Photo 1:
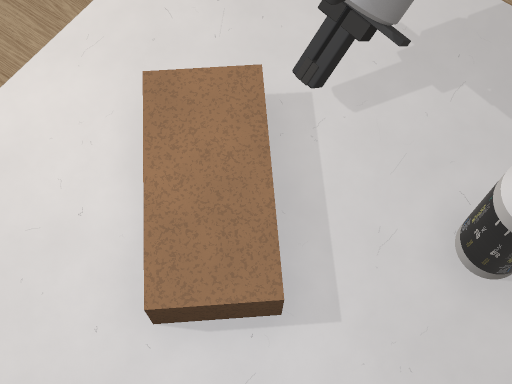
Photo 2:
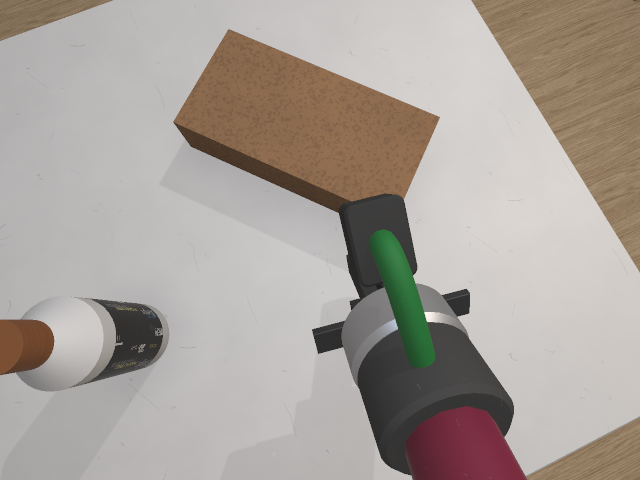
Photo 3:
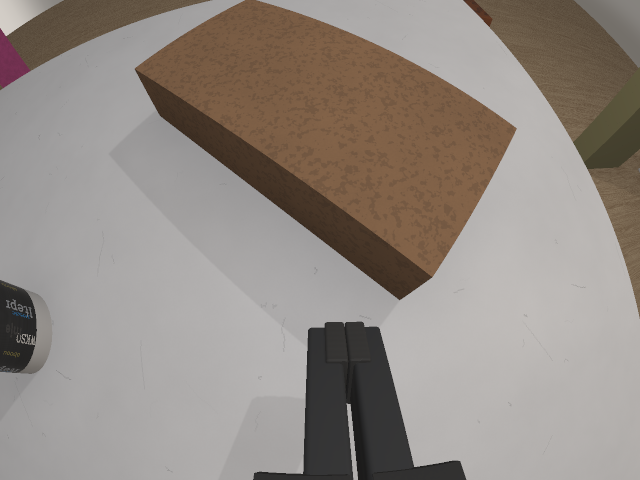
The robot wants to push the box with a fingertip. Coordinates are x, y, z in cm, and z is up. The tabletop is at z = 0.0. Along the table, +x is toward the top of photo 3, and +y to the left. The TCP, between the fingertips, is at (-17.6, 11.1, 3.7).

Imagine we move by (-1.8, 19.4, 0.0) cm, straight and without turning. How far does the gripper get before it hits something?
About 17.0 cm
